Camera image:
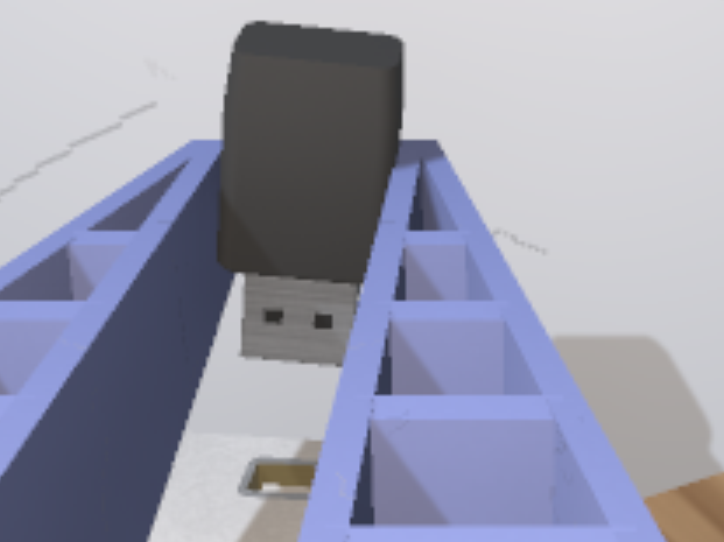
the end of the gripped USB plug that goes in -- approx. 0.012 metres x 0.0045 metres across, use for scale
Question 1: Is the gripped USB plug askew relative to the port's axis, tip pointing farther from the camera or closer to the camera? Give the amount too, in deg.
farther, 4 degrees
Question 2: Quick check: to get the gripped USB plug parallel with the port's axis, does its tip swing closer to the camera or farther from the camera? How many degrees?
closer, 4 degrees
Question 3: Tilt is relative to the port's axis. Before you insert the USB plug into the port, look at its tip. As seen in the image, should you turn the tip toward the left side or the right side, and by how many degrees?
The right side, 6 degrees
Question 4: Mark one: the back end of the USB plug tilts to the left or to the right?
right
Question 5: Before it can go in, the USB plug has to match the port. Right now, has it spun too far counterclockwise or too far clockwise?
counterclockwise
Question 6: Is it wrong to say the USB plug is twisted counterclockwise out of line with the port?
No
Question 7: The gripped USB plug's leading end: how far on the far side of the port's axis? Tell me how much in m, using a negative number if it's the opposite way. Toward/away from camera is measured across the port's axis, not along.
0.0000
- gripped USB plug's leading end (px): (298, 351)
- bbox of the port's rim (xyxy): [245, 462, 362, 497]
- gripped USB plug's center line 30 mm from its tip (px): (315, 103)
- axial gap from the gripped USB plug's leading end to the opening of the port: 0.0166 m
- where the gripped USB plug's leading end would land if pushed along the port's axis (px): (304, 479)
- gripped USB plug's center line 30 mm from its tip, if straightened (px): (285, 96)
